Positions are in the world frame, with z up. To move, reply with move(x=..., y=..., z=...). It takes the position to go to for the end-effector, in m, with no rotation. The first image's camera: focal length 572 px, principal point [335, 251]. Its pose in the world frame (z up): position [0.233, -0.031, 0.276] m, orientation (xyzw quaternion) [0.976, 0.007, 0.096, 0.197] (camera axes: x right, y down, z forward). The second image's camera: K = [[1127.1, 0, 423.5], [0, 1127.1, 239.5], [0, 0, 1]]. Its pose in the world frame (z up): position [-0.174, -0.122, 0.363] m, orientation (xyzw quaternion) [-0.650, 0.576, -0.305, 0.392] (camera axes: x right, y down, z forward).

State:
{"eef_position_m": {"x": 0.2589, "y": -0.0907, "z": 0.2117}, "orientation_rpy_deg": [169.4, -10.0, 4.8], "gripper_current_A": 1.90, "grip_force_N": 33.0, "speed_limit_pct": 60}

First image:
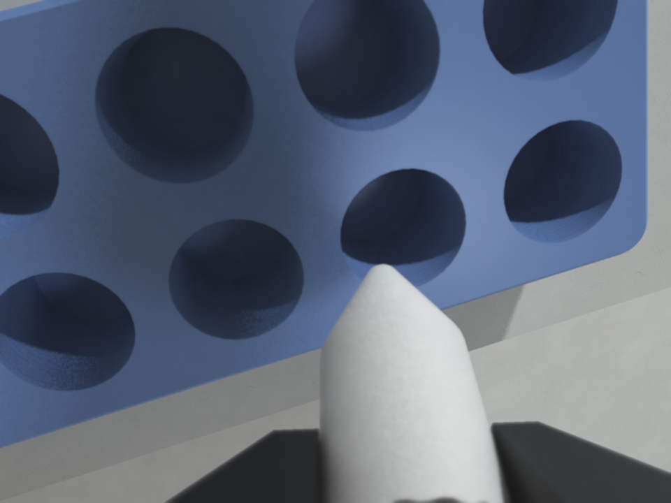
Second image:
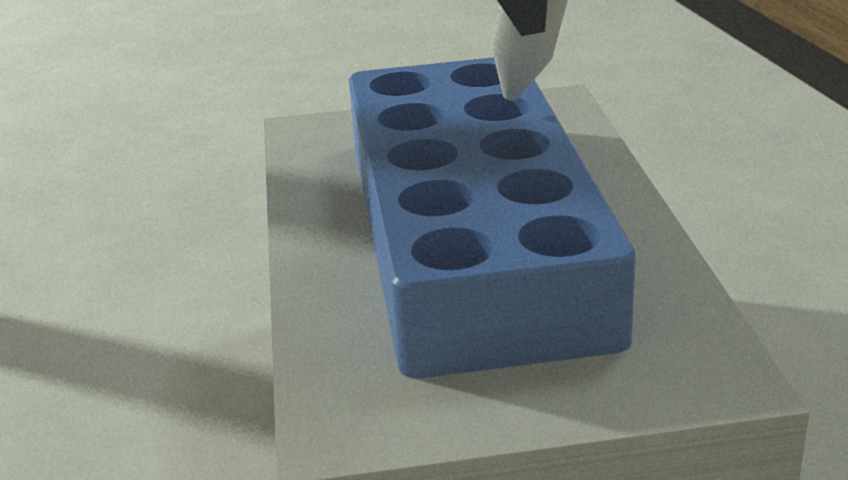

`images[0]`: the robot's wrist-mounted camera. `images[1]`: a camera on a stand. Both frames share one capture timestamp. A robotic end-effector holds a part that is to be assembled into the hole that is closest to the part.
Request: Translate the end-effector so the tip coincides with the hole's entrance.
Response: move(x=0.2655, y=-0.0839, z=0.2038)

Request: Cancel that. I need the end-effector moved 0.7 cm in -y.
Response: move(x=0.2589, y=-0.0977, z=0.2117)
